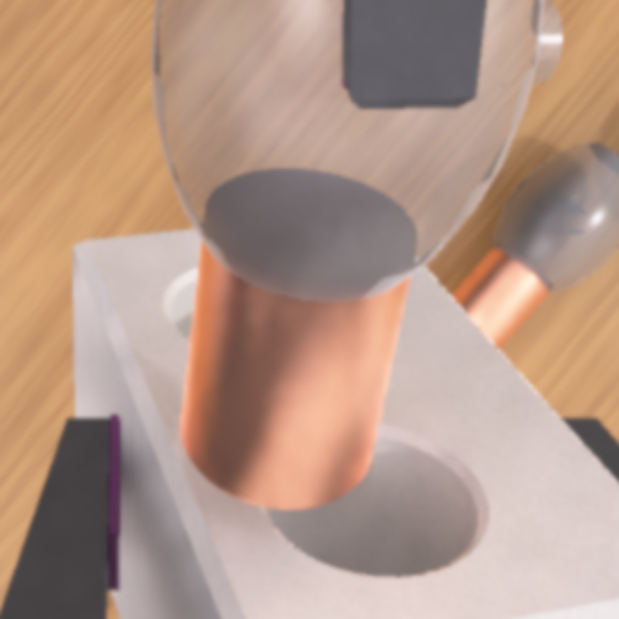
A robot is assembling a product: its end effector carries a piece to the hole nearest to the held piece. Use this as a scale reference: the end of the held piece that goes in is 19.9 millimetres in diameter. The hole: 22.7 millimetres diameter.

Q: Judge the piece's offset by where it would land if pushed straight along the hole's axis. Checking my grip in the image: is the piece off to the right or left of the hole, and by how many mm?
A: Left, 10.4 mm
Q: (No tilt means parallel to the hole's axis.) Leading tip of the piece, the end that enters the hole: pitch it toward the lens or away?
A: Toward the lens
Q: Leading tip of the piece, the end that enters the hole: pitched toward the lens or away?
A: Away
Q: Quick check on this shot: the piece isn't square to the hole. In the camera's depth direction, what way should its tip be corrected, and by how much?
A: Toward the camera, 3°
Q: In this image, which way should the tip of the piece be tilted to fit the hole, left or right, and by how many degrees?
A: Right, 4 degrees
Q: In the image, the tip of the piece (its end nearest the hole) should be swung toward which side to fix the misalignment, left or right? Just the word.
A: right
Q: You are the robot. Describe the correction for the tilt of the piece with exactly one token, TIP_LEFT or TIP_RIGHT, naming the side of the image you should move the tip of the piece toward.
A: TIP_RIGHT
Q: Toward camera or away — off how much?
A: 2.5 mm toward the camera.
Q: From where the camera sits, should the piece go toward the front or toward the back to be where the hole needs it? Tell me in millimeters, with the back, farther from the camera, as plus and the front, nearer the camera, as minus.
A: +2.5 mm
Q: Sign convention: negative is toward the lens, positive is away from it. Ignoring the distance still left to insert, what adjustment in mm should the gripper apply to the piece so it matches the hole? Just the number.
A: 2.5
